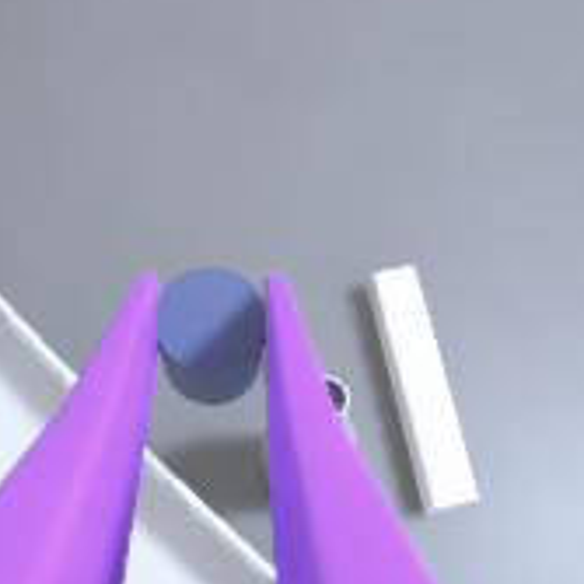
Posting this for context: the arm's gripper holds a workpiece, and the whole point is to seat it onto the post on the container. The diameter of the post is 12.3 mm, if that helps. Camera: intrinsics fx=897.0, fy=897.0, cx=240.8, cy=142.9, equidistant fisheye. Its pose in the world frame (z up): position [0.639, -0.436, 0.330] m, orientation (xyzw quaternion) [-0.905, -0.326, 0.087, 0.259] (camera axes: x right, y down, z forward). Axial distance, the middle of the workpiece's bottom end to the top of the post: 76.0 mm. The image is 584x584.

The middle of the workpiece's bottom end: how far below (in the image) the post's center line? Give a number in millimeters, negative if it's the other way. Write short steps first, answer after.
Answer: Bottom at (212, 358), post at (325, 398)
Gap along the axis ≈ 76.0 mm
Pushed straight on, it lands at (218, 454)
Its miss has a component of 55.6 px toward the bottom of the picture
Scale that way ≈ 3.95 px/mm
Offset = 55.6 / 3.95 = 14.1 mm
So: 14.1
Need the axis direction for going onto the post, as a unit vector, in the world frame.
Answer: [0.00, 0.00, -1.00]
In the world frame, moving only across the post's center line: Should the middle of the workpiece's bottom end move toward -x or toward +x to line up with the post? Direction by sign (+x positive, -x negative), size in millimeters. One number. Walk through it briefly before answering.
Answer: Move to the right ≈ 26.3 mm, along [0.77, 0.64, 0.00]
Move toward the bottom of the picture ≈ -14.1 mm, along [0.64, -0.77, 0.00]
x: 26.3 × 0.77 + -14.1 × 0.64 = 11.2 mm
So: 11.2
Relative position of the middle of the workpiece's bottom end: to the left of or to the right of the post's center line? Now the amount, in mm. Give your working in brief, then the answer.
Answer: Bottom at (212, 358), post at (325, 398)
Gap along the axis ≈ 76.0 mm
Pushed straight on, it lands at (218, 454)
Its miss has a component of 108.3 px to the left
Scale that way ≈ 4.13 px/mm
Offset = 108.3 / 4.13 = 26.2 mm
So: Left, 26.2 mm
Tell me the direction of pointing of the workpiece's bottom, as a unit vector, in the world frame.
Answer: [0.00, 0.00, -1.00]
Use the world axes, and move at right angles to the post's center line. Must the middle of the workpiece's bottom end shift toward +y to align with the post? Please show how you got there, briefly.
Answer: Move to the right ≈ 26.3 mm, along [0.77, 0.64, 0.00]
Move toward the bottom of the picture ≈ -14.1 mm, along [0.64, -0.77, 0.00]
y: 26.3 × 0.64 + -14.1 × -0.77 = 27.7 mm
So: Yes
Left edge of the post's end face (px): (300, 398)
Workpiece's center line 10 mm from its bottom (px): (210, 338)
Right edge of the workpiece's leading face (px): (261, 358)
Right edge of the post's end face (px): (350, 397)
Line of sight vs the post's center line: 16°
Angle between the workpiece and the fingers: 44°
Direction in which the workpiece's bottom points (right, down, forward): [-0.01, 0.52, 0.85]
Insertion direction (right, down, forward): [-0.01, 0.52, 0.85]
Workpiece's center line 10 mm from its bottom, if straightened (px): (210, 338)
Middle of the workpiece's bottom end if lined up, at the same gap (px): (369, 278)
